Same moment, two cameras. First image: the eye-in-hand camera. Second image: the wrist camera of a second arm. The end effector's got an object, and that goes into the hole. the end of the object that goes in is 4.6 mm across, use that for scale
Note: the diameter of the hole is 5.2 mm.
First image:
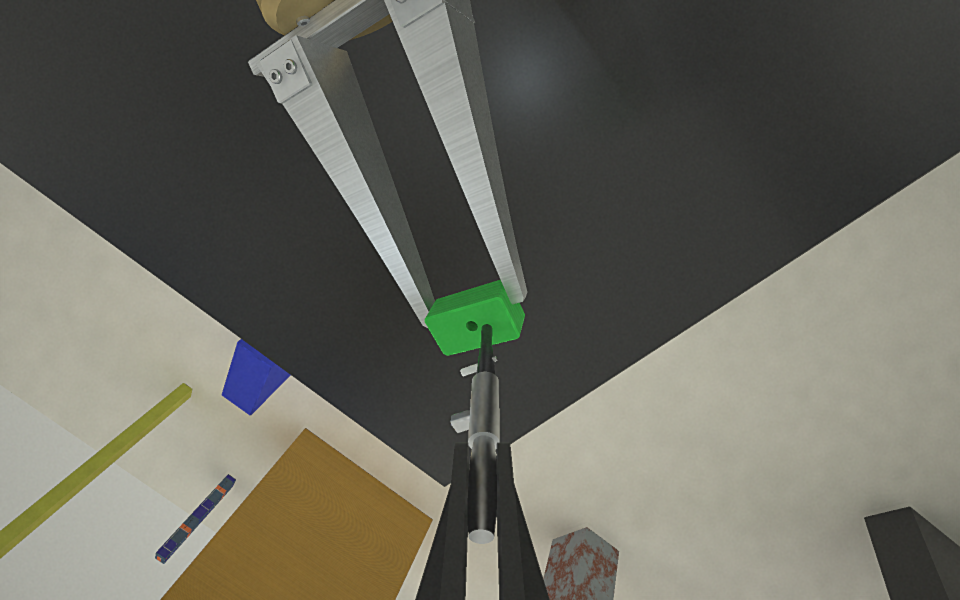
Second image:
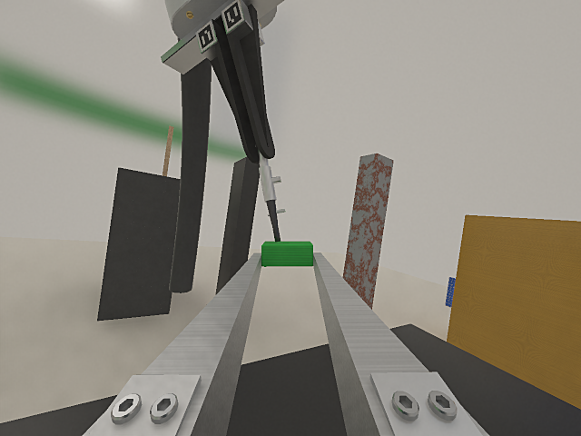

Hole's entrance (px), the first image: (471, 326)
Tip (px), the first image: (486, 328)
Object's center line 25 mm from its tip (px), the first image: (485, 368)
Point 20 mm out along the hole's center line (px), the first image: (459, 355)
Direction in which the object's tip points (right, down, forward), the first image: [0.03, -0.54, 0.84]
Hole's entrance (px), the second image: (285, 242)
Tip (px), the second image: (277, 241)
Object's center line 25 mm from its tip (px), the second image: (272, 209)
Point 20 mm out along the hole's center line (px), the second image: (285, 216)
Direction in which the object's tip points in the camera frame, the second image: [0.18, 0.98, -0.08]
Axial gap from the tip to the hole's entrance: 1 mm
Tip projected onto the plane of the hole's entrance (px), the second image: (277, 242)
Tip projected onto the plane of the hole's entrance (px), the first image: (487, 327)

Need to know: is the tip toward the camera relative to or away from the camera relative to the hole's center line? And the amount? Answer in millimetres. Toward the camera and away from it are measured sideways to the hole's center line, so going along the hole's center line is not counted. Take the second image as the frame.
Away, 3 mm

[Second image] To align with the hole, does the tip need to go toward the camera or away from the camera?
Toward

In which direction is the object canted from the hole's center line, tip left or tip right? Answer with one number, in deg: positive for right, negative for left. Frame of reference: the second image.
10.2

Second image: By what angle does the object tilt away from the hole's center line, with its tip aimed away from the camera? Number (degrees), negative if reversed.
-5.5

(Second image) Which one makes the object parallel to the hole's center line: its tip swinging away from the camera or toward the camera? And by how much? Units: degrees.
Away, 5.5°

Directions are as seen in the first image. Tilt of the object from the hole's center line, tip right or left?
Left
